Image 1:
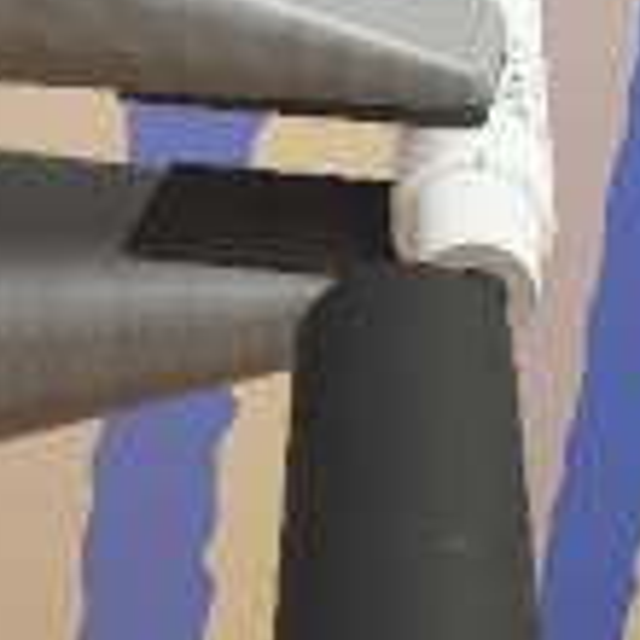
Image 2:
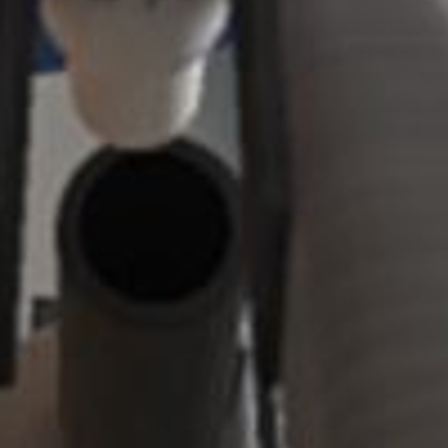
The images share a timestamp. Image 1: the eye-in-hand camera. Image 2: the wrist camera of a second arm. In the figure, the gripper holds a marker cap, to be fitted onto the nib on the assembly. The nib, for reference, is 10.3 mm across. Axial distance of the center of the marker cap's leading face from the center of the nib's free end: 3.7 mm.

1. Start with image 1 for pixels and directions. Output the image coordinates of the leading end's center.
(404, 355)
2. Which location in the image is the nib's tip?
(473, 349)
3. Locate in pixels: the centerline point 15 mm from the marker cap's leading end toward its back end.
(405, 481)
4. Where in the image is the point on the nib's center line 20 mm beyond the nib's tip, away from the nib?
(474, 512)
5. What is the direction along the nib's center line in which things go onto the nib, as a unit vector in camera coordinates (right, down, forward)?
[0.00, -0.46, 0.89]
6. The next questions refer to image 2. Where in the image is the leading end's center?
(154, 225)
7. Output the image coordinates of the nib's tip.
(134, 139)
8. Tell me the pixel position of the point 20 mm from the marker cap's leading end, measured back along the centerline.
(148, 333)
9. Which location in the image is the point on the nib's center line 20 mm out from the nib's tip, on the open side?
(134, 262)
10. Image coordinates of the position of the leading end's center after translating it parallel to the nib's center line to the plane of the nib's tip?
(155, 201)
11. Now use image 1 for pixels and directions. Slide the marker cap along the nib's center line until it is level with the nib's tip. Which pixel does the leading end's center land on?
(405, 328)
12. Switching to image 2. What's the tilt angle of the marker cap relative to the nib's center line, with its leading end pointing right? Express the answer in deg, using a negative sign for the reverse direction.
1
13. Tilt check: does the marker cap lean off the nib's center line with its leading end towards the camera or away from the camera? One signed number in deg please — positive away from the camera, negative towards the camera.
-2
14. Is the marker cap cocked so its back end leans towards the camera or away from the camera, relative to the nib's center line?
Away
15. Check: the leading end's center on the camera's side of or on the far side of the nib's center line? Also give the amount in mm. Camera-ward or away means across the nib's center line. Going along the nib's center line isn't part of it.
4.7 mm to the camera's side
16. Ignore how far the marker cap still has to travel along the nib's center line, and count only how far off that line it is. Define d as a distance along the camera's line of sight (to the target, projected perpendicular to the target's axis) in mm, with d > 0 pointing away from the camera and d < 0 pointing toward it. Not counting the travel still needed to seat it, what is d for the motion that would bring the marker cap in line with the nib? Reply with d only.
4.7
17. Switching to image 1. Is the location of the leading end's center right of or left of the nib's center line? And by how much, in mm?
4.7 mm left
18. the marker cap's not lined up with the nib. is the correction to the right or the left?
to the right
